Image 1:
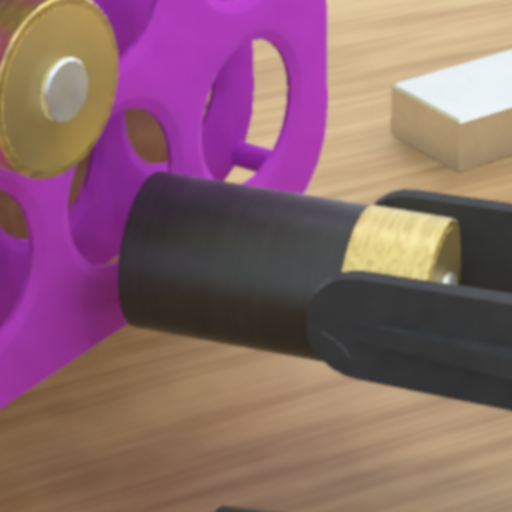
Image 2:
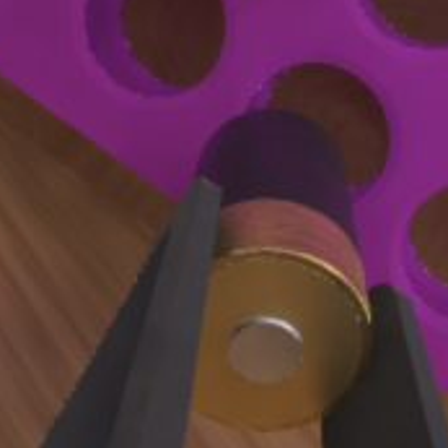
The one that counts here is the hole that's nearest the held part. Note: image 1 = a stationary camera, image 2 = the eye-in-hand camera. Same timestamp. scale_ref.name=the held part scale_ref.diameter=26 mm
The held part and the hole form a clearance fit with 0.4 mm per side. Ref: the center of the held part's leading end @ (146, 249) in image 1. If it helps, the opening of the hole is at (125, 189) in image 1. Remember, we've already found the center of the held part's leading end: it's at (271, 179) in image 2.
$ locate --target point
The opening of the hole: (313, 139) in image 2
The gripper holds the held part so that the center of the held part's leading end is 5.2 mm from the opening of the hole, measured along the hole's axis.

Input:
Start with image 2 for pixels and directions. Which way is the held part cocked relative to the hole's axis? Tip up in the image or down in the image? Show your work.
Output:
Tip at (271, 179)
50 mm back along its center line: (265, 346)
If it were straight, that would be at (169, 272)
The difference has a component of 74.1 px down in the image
At about 8.03 px/mm, that's 74.1 / 8.03 = 9.2 mm
Its rear end leans asin(9.2 / 50) = 11° that way, so its tip points up in the image
Answer: up
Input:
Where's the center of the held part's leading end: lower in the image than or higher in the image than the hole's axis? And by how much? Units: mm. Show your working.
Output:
Tip at (271, 179), hole at (313, 139)
Gap along the axis ≈ 5.2 mm
Pushed straight in, it lands at (278, 173)
Its miss has a component of 35.3 px down in the image
Scale that way ≈ 5.58 px/mm
Offset = 35.3 / 5.58 = 6.3 mm
Answer: 6.3 mm lower
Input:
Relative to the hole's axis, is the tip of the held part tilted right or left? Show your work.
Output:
Tip at (271, 179)
50 mm back along its center line: (265, 346)
If it were straight, that would be at (169, 272)
The difference has a component of 88.3 px right
At about 8.17 px/mm, that's 88.3 / 8.17 = 10.8 mm
Its rear end leans asin(10.8 / 50) = 12° that way, so its tip points left
Answer: left
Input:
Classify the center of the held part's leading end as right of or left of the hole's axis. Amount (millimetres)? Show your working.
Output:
Tip at (271, 179), hole at (313, 139)
Gap along the axis ≈ 5.2 mm
Pushed straight in, it lands at (278, 173)
Its miss has a component of 35.3 px left
Scale that way ≈ 5.53 px/mm
Offset = 35.3 / 5.53 = 6.4 mm
Answer: 6.4 mm left
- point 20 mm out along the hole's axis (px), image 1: (224, 219)
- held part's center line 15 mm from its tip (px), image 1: (233, 263)
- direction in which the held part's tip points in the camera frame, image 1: [-0.96, -0.16, 0.24]
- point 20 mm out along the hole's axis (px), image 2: (288, 161)
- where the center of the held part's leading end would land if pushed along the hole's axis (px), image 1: (121, 240)
